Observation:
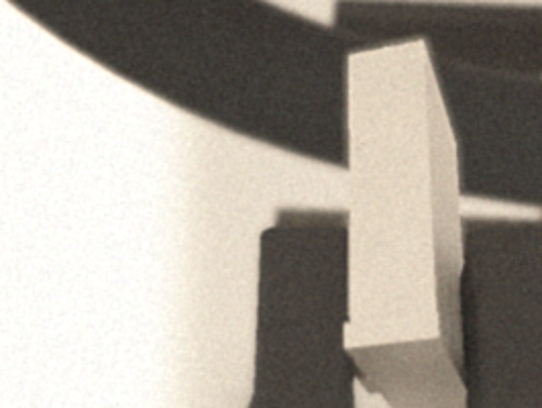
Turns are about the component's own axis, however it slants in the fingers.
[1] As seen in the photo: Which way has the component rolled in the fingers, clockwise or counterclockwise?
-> Counterclockwise
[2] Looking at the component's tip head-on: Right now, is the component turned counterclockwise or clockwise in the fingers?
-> Clockwise
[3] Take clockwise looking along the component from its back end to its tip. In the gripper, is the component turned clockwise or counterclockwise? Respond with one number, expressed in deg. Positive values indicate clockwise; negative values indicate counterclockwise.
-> -17
